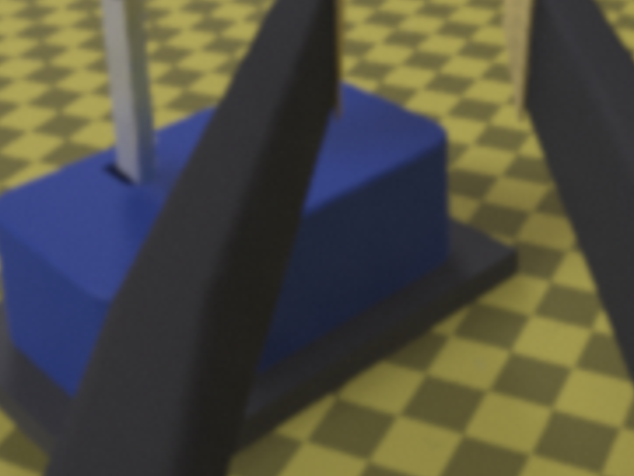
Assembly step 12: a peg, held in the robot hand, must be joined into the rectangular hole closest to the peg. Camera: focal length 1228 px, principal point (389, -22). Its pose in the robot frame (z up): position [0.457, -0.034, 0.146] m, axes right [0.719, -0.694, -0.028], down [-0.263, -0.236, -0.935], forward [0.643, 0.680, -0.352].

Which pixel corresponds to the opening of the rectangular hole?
(126, 172)

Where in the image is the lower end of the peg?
(138, 173)

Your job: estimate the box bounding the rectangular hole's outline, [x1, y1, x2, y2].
[99, 158, 153, 187]

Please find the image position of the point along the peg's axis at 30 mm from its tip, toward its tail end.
(124, 22)

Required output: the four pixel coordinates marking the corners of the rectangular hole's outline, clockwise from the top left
(99, 168), (123, 158), (153, 176), (129, 187)

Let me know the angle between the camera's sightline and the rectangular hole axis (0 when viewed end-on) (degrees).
61 deg

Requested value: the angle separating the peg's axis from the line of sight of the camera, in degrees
59 deg

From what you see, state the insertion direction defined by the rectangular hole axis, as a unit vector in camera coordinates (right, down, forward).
[0.03, 0.94, 0.35]

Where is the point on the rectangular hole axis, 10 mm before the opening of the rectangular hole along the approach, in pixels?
(120, 124)

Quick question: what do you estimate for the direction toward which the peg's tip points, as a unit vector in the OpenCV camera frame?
[0.00, 0.93, 0.38]

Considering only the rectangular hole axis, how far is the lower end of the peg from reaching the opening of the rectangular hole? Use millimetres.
2.7 mm

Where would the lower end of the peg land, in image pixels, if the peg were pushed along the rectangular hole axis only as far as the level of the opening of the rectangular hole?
(139, 186)

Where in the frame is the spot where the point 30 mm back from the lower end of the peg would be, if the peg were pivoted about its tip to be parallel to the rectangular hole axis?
(120, 20)

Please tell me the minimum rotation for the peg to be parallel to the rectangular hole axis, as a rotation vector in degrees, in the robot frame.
[-2, 0, 0]

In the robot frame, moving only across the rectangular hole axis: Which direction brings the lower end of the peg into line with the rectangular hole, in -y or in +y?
+y

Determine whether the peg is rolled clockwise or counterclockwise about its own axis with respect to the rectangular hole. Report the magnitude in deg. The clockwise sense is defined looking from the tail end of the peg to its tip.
Can't tell exactly from this view: somewhere between 35 deg clockwise and 2 deg clockwise. A closer look or another angle would help.

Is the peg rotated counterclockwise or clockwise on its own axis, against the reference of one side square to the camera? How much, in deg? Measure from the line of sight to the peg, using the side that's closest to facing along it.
Unclear from this view: somewhere between 3 deg clockwise and 30 deg counterclockwise. I'd look again from closer, or from another side.

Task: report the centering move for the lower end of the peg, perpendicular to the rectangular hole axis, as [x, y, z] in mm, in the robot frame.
[1.1, 6.2, 0.0]

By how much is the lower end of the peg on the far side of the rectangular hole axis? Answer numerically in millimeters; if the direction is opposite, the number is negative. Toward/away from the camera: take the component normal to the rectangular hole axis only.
-5.9

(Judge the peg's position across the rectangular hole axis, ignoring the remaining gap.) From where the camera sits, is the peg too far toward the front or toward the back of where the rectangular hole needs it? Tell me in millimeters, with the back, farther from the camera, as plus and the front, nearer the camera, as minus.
-5.9 mm

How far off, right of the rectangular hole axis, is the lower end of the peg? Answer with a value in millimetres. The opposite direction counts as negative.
2.1

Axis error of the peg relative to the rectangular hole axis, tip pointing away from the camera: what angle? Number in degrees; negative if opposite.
2

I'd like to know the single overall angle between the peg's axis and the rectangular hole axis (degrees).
2 deg
